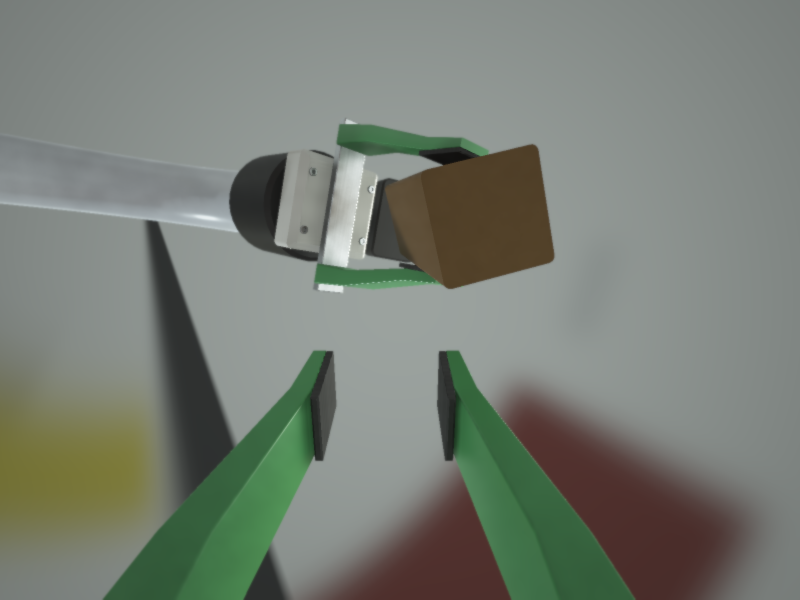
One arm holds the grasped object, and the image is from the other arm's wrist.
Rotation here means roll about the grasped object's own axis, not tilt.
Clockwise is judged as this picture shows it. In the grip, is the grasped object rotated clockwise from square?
no

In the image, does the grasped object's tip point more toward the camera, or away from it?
toward

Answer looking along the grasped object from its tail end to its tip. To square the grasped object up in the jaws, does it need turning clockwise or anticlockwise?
anticlockwise
